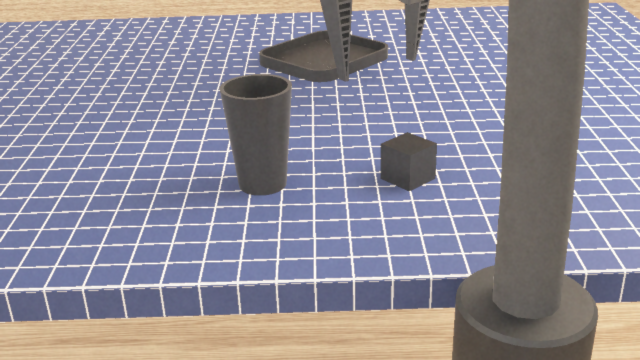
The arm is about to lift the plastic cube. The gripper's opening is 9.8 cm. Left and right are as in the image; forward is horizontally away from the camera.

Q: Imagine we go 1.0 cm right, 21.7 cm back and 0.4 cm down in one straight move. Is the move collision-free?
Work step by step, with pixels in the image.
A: Path of the gripper's tip: (378, 69) to (405, 154)
Height above the table: 2.6 cm to 2.1 cm
Nothing is in the way.
Answer: Yes
